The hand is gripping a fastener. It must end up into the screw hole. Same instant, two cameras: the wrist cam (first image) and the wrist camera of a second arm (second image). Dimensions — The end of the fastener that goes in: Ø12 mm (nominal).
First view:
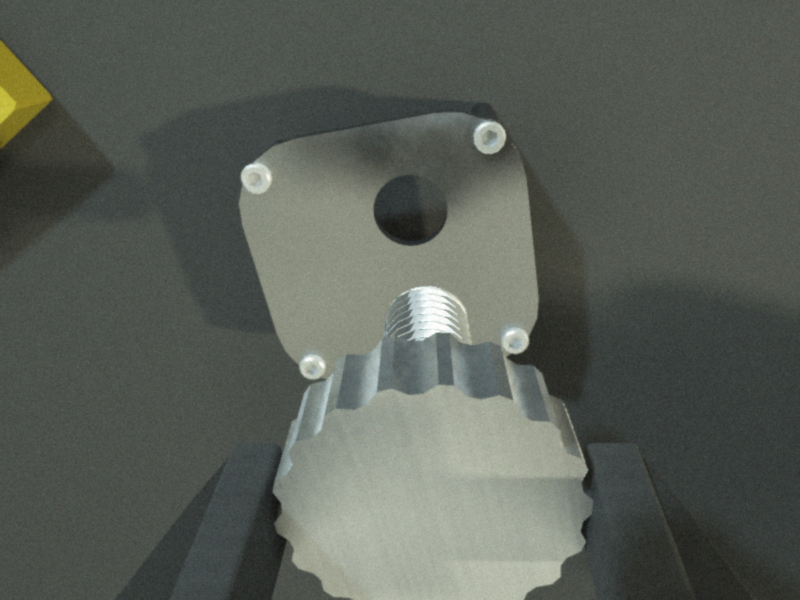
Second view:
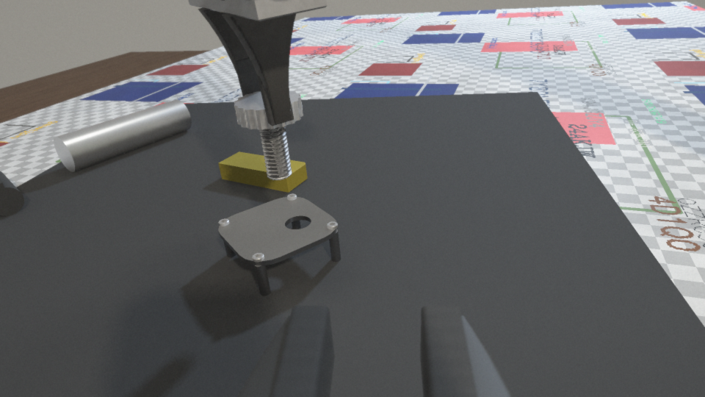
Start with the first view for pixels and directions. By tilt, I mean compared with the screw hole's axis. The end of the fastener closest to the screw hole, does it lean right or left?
It leans left.
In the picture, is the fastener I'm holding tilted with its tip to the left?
Yes
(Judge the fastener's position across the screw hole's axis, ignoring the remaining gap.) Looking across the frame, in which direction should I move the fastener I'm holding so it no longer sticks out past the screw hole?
To the left.
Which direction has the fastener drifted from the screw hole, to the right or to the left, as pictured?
It has drifted to the right.
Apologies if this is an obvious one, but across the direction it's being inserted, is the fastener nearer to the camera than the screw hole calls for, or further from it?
further
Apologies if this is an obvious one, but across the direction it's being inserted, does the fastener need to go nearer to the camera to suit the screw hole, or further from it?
nearer
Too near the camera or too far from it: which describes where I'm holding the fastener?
Too far from it.
